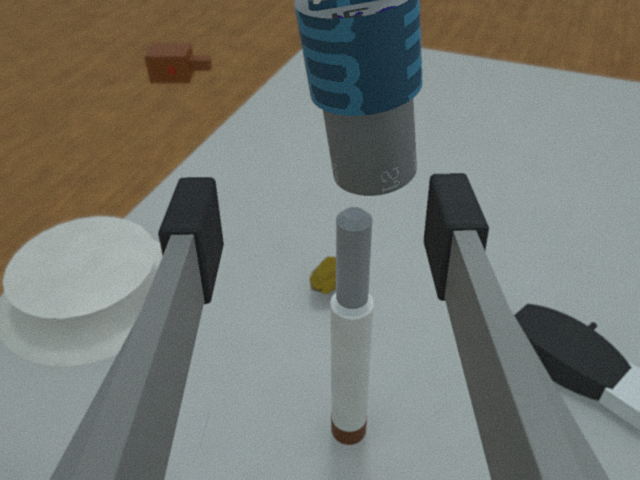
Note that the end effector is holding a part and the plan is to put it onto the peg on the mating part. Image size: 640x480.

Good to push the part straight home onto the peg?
No. Swing the part's rear end 7.5° to the right, pivoting on its bottom. Shift the part 5 mm to the left and 1 mm toward the viewer. Then slide it straight on.
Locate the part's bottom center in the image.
x=374, y=171
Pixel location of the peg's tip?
x=354, y=213
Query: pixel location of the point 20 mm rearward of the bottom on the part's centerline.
x=366, y=97
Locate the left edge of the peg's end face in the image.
x=343, y=213
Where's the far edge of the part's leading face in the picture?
x=375, y=148
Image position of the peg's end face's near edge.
x=354, y=220
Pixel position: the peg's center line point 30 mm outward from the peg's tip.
x=357, y=110
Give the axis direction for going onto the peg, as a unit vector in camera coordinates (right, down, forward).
[0.02, 0.75, 0.66]
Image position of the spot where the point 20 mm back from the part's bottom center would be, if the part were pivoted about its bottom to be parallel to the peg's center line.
x=378, y=97
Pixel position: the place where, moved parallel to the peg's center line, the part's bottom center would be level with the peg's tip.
x=372, y=211
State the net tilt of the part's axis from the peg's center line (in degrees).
7.5°
